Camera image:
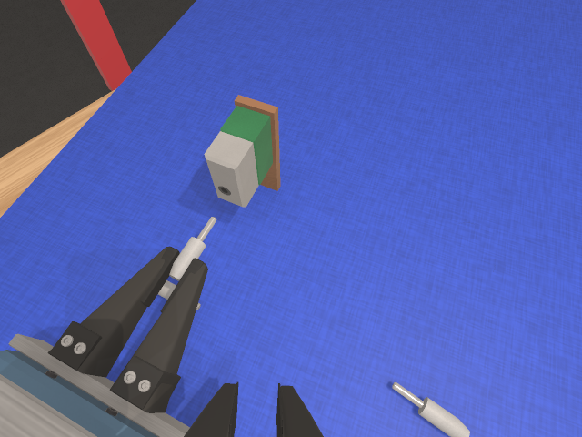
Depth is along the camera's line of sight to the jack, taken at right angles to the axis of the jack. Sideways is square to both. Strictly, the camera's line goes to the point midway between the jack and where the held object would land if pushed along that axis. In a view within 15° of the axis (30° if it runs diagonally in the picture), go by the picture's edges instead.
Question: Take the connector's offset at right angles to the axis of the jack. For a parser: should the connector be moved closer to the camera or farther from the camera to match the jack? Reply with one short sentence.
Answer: It should be moved closer to the camera.
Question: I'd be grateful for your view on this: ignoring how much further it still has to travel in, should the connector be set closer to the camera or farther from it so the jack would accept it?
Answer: closer
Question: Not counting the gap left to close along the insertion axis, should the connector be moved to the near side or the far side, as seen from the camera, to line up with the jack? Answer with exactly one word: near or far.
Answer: near
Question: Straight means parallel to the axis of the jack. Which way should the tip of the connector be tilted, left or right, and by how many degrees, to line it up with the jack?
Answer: Left, 2 degrees
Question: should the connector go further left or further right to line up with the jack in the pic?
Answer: further left
